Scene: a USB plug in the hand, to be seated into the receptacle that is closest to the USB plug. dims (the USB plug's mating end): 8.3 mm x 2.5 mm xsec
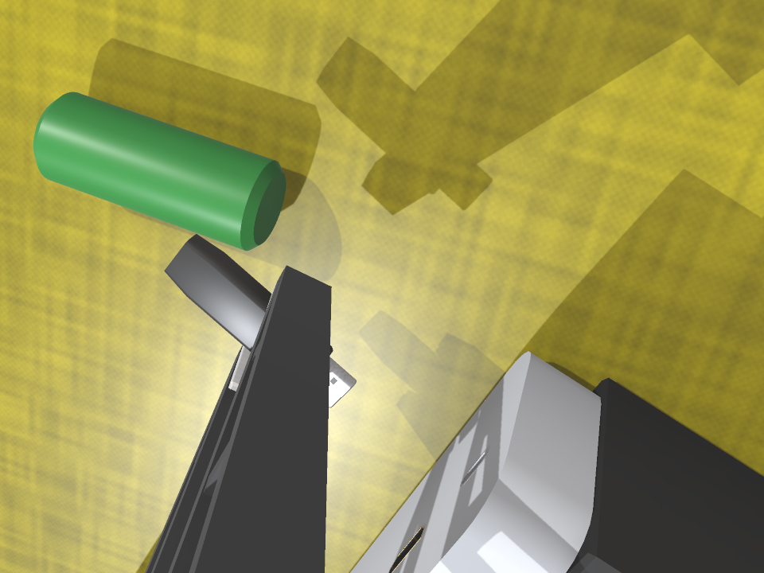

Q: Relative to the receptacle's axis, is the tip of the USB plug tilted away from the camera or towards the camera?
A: away

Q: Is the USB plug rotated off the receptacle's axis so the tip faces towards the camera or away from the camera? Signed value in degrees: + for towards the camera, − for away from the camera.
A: -7

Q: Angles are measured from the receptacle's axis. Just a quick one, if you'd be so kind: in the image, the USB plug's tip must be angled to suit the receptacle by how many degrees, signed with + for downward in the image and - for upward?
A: -8°

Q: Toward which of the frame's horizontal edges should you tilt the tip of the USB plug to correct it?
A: Toward the top edge

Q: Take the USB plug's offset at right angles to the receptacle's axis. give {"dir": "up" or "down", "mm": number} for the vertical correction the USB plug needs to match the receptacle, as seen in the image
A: {"dir": "up", "mm": 1.8}

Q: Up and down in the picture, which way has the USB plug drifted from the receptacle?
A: Down

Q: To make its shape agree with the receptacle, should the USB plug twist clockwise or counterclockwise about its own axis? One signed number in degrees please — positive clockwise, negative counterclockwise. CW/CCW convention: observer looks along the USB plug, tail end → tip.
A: 0

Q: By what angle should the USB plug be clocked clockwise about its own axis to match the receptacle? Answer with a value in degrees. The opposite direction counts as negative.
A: 0

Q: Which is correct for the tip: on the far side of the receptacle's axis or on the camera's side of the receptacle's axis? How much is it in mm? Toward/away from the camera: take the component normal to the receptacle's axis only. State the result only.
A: camera's side, 2.2 mm

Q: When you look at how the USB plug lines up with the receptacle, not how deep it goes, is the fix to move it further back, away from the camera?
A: Yes

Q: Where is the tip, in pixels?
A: (343, 394)

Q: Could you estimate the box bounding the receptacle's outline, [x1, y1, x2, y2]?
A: [462, 451, 486, 483]

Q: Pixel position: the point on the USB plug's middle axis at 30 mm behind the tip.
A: (220, 287)

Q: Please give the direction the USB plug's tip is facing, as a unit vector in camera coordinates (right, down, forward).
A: [0.74, 0.66, 0.08]

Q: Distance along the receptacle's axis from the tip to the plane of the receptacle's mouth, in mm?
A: 28.1 mm

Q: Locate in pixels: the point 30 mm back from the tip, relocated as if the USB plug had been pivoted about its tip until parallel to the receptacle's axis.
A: (207, 307)

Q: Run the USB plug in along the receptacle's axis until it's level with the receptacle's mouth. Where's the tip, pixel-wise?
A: (471, 477)

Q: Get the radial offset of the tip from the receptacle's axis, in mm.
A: 2.9 mm
